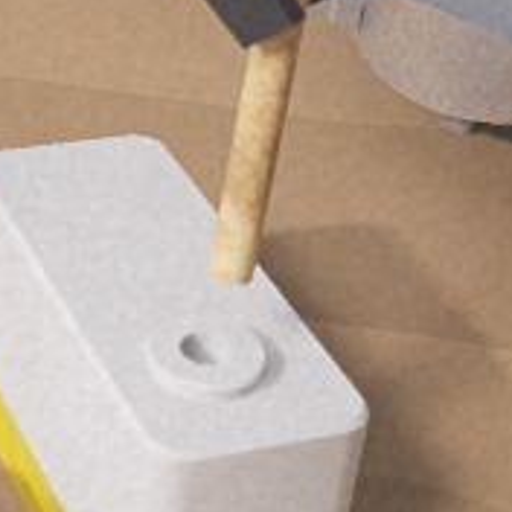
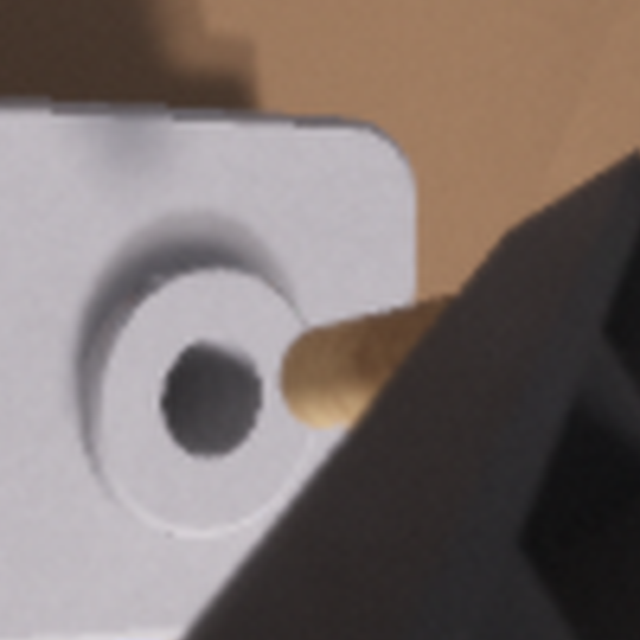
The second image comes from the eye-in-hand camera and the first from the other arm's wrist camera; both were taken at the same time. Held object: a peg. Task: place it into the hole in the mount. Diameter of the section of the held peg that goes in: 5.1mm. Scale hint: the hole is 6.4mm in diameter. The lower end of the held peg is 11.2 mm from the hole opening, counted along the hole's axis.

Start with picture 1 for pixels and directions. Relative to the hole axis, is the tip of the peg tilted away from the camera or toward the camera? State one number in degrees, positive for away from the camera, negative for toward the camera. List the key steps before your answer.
If it were straight, the peg would be seen about 56° from end-on
It's seen about 61° from end-on
Its back end leans 61 - 56 = 5° away from the camera, so its tip points toward the camera
=> -5

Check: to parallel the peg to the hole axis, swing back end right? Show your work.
Tip at (230, 273)
20 mm back along its center line: (261, 115)
If it were straight, that would be at (255, 120)
The difference has a component of 5.8 px right
At about 9.28 px/mm, that's 5.8 / 9.28 = 0.6 mm
Its back end leans asin(0.6 / 20) = 2° that way, so its tip points left
=> no
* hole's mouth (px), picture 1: (206, 348)
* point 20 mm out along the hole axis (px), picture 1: (229, 203)
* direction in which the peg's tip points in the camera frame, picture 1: [-0.14, 0.90, 0.40]
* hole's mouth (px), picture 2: (212, 397)
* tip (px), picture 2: (322, 376)
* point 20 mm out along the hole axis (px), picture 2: (382, 393)
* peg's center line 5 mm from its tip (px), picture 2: (362, 368)
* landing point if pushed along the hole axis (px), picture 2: (231, 379)
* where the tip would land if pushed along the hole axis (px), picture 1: (217, 353)
